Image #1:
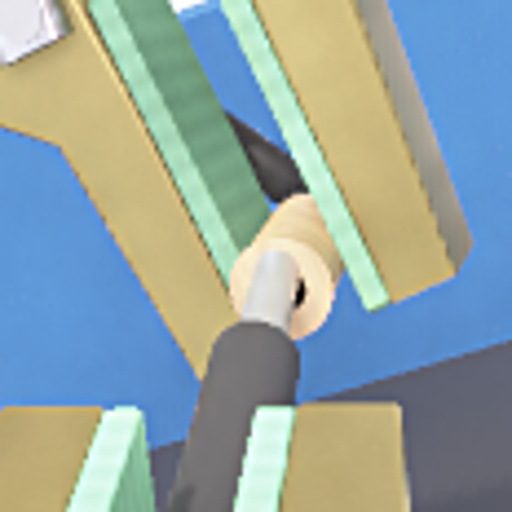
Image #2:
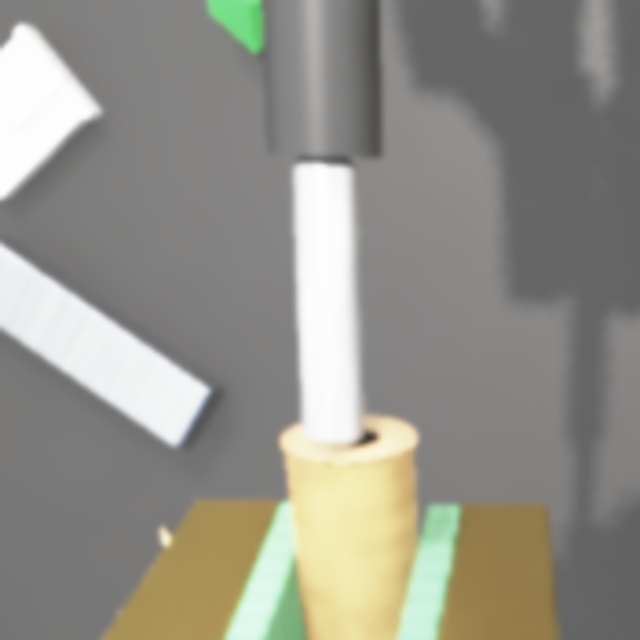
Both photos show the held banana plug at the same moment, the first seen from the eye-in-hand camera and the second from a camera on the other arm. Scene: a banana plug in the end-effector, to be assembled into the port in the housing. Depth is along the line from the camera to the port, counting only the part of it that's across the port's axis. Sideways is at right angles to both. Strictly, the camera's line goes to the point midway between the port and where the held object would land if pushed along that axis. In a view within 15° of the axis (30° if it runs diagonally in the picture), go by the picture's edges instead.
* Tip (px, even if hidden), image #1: (277, 268)
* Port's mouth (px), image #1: (281, 289)
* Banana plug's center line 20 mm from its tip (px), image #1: (253, 373)
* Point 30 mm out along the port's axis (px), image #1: (218, 401)
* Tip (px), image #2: (333, 443)
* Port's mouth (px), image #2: (349, 438)
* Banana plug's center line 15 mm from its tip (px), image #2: (326, 206)
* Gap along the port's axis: 0.4 mm
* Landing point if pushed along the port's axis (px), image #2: (334, 448)
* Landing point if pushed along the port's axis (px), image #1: (278, 266)
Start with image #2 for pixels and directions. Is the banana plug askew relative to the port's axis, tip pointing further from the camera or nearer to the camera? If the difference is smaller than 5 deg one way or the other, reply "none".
Nearer
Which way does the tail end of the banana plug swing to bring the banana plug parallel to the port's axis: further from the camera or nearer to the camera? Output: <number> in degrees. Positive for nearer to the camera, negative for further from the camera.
+9
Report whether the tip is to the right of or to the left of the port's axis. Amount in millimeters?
1.0 mm left
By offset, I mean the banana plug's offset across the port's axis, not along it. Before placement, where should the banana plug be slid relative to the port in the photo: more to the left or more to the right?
It should be slid more to the right.
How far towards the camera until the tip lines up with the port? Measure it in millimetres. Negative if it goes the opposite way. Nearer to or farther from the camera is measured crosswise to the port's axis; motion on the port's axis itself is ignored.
-1.8
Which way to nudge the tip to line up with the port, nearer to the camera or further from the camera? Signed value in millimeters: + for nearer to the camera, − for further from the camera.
-1.8
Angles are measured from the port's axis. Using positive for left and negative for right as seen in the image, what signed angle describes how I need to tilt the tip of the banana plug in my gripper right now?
-3°
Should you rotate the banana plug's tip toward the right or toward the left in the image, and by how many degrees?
Toward the right, 3°
